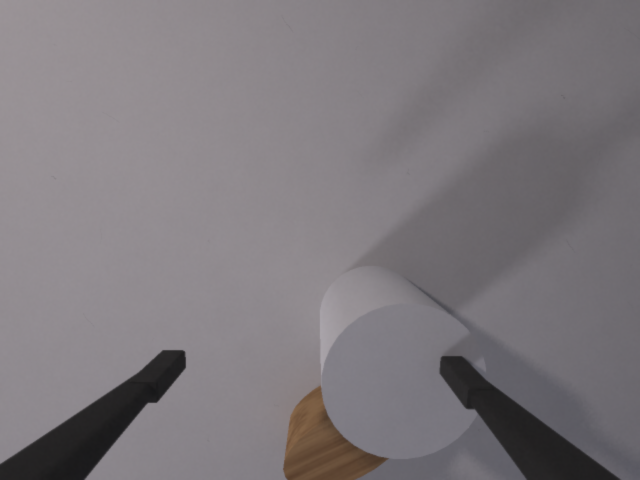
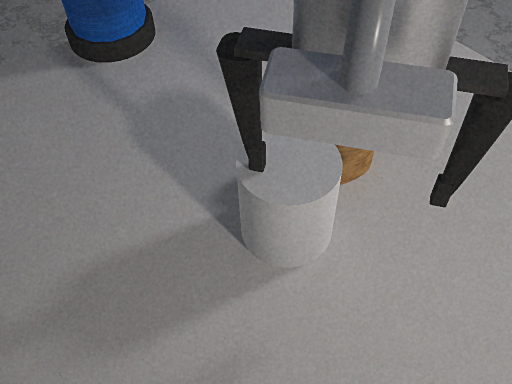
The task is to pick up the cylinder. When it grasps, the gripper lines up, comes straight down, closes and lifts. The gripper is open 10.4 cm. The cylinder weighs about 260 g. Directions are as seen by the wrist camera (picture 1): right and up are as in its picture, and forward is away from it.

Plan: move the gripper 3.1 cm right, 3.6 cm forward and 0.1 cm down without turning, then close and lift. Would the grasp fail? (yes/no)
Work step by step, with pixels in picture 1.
Open fingertips: [276, 332] and [469, 336]
Their height above the table: 4.1 cm
Way in: clear.
The fingers overlap it by 3.5 cm from their tips.
Width at the pads: 6.8 cm
Once gripped, the pads press on it head-on.
Weight: about 260 g
Center of mass: [383, 341], 0.5 cm horizontally from the middle of where it's gripped
The pads can hold that.
Answer: no

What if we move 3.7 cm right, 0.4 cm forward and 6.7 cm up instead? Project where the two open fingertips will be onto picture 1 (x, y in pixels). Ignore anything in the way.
[279, 196] and [522, 202]

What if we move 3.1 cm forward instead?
[214, 334] and [414, 338]

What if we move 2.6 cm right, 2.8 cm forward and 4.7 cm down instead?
[263, 429] and [466, 432]

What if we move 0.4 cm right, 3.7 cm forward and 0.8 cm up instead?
[226, 315] and [419, 320]
